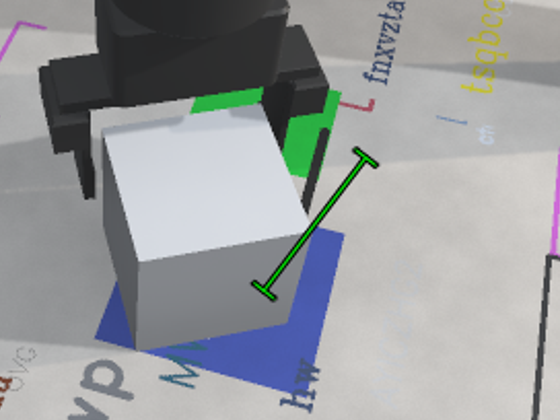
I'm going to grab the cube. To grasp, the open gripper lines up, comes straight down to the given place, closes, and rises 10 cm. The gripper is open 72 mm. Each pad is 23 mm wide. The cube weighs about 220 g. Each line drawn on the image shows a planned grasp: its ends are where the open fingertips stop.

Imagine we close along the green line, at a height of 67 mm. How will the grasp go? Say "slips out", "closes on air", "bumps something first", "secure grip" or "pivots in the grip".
closes on air
